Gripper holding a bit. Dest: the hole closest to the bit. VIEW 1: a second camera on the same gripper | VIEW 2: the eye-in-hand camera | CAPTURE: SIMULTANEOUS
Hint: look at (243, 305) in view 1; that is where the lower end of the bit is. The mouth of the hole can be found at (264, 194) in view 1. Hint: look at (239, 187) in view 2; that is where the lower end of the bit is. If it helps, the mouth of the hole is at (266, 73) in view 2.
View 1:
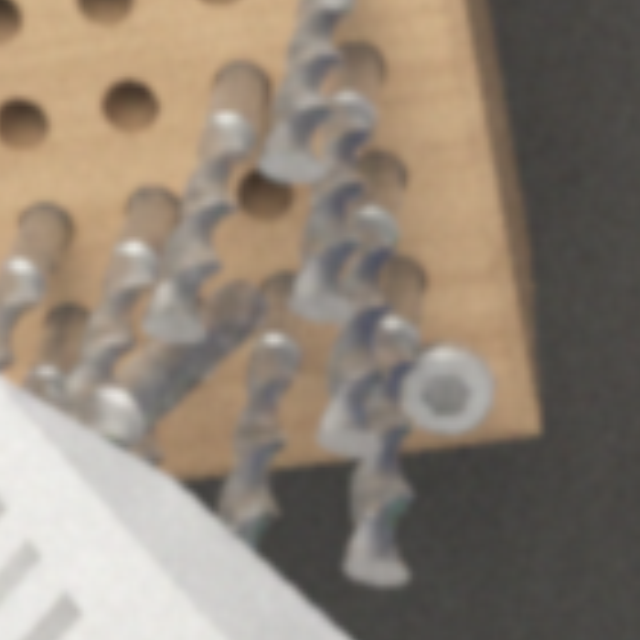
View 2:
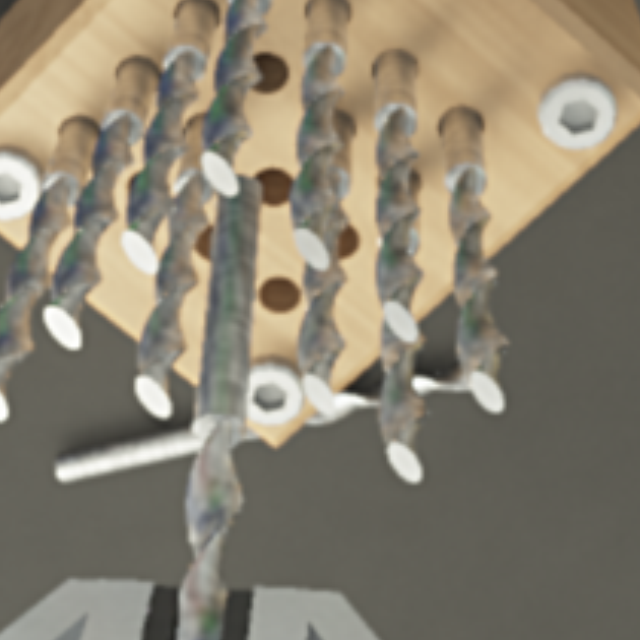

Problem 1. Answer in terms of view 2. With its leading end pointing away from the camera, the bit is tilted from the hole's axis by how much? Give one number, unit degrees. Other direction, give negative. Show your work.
Leading end at (239, 187)
30 mm back along its center line: (210, 541)
If it were straight, that would be at (200, 444)
The difference has a component of 105.6 px farther from the camera
At about 14.05 px/mm, that's 105.6 / 14.05 = 7.5 mm
Its tail end leans asin(7.5 / 30) = 14° that way, so its leading end points closer to the camera
Final answer: -14
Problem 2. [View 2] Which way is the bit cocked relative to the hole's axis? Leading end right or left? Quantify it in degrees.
3° left
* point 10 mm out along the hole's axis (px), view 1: (251, 253)
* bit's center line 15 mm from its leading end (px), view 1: (158, 380)
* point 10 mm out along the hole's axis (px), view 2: (258, 128)
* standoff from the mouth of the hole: 19.3 mm
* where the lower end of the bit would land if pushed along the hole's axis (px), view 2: (257, 74)
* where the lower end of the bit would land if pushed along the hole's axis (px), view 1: (270, 184)
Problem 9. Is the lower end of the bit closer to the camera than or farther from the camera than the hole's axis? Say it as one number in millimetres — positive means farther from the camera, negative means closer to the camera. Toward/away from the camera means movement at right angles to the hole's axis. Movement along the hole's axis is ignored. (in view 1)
-0.7
